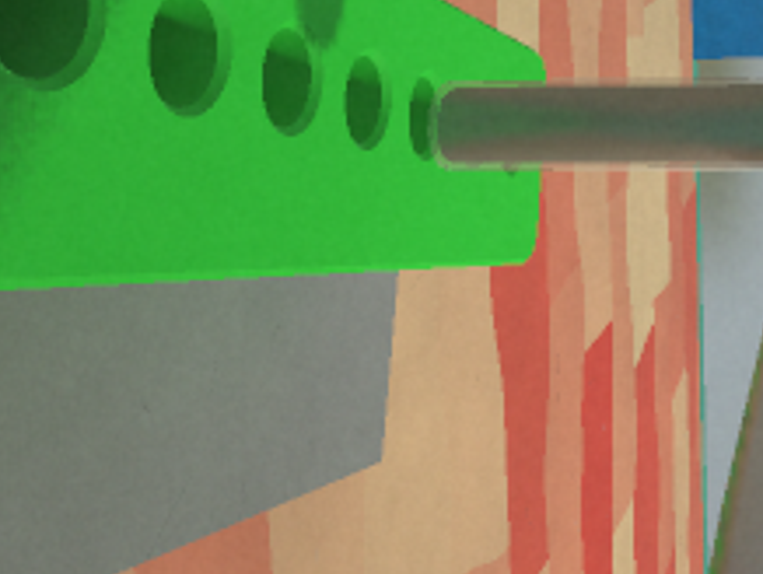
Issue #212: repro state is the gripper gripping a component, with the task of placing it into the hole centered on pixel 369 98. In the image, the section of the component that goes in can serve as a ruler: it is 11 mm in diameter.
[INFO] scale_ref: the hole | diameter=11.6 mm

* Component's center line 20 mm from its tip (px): (604, 124)
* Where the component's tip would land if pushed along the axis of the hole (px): (330, 125)
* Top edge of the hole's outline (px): (371, 55)

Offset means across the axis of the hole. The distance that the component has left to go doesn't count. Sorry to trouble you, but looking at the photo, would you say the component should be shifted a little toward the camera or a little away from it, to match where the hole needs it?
away
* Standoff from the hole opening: 0.014 m
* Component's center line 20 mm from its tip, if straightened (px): (604, 124)
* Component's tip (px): (444, 125)
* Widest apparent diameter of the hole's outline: 87 px
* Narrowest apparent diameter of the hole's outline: 40 px
